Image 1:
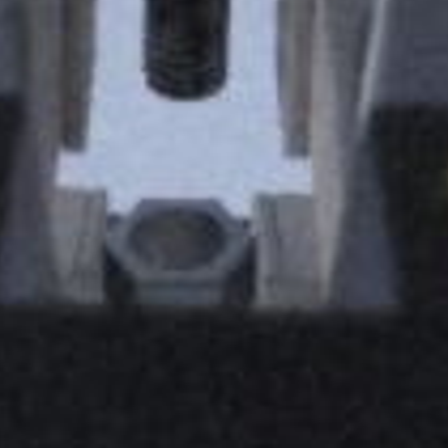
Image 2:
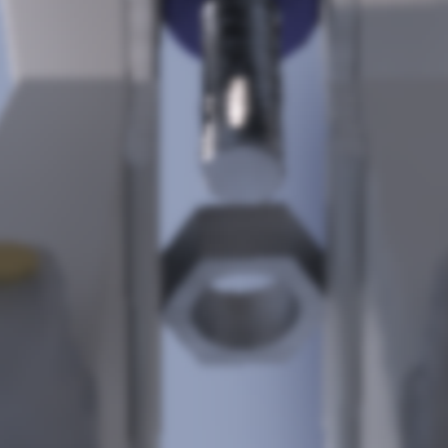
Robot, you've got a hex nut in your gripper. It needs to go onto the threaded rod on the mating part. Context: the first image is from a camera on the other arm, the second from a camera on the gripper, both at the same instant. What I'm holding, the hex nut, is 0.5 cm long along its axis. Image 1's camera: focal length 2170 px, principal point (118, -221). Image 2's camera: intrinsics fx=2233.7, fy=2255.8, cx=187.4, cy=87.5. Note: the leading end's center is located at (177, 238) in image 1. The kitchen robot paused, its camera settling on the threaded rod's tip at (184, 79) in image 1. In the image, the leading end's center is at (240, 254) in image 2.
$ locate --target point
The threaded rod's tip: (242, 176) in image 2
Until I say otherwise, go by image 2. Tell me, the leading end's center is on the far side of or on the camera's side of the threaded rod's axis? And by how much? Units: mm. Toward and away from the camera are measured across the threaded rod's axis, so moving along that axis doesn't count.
3 mm to the camera's side
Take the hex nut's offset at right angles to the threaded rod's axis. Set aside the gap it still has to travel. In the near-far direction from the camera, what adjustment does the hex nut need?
Move it farther from the camera.
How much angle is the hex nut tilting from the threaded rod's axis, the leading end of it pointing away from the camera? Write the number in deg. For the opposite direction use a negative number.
-1
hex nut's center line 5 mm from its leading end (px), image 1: (180, 295)
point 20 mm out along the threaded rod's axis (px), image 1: (178, 311)
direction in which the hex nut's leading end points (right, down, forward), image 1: [-0.05, -0.89, -0.44]
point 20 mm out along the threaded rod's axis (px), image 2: (244, 395)
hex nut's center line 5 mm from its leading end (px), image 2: (245, 311)
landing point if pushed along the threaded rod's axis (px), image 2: (239, 140)
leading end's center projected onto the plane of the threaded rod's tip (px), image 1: (181, 106)
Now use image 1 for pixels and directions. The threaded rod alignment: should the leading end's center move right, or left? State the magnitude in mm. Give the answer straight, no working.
0 mm
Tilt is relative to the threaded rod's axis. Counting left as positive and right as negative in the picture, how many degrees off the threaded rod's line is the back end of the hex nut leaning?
-3°
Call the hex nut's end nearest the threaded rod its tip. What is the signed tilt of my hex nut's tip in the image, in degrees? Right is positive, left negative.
-3°
